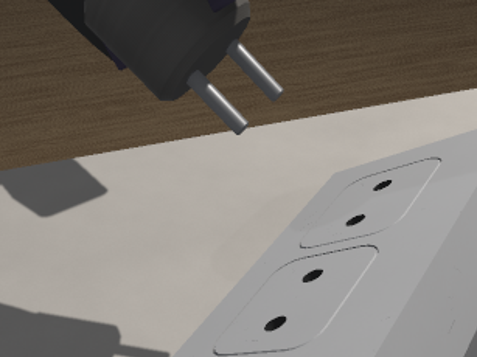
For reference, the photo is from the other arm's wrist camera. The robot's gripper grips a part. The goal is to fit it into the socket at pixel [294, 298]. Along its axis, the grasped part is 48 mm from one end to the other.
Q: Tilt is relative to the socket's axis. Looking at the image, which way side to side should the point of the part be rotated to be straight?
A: Left

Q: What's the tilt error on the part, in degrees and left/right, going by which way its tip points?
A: 17° right

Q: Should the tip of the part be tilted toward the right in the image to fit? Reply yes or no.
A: no

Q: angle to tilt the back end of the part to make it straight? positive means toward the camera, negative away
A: +13°

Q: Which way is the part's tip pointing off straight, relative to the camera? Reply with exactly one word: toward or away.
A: toward

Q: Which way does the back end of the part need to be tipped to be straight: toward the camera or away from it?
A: The back end needs to be tipped toward the camera.

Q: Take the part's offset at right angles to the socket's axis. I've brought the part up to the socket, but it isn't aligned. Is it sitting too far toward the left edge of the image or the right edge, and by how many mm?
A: The right edge, 14 mm

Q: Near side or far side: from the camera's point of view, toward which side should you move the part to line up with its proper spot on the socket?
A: Near side

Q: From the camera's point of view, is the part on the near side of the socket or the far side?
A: The far side.
